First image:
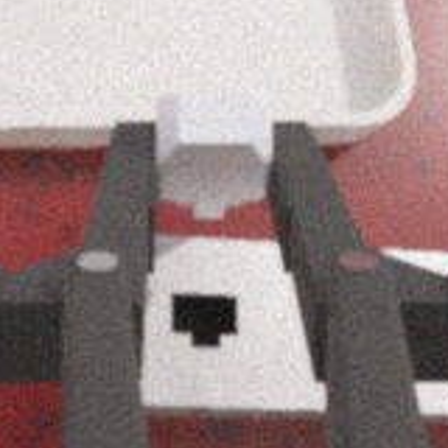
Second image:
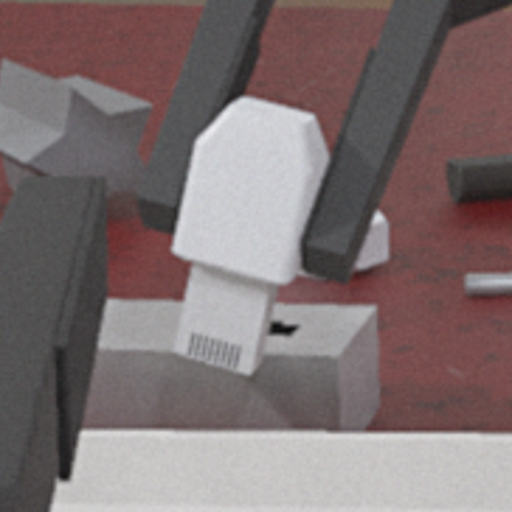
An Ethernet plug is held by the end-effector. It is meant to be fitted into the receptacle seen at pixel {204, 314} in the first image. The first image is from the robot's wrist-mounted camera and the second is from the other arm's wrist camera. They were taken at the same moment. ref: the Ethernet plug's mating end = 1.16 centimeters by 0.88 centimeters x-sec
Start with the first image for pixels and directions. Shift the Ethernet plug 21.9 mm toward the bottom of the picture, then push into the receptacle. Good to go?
Not yet. Tilt the Ethernet plug's rear end 14.8° to the right, pivoting on its tip. Then make that move, and slide it straight in.

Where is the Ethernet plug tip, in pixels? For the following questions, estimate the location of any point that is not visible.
(208, 188)

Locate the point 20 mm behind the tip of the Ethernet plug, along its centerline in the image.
(211, 154)

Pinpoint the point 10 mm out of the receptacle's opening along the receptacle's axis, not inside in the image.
(222, 303)

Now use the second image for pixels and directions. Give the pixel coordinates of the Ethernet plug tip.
(217, 358)

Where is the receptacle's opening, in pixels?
(258, 329)

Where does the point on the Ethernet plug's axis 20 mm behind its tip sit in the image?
(246, 228)

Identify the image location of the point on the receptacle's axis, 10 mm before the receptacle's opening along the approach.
(256, 266)

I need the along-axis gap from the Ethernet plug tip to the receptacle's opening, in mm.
1.6

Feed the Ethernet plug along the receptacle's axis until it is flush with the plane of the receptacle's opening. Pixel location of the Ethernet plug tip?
(217, 369)

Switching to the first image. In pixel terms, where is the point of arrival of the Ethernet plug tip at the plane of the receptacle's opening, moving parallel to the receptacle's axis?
(205, 190)

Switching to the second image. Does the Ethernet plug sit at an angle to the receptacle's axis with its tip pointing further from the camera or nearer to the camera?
further

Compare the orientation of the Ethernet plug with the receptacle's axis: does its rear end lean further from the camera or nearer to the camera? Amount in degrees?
3.3° nearer

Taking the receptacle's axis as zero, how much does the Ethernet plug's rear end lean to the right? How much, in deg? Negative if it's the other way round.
14.5
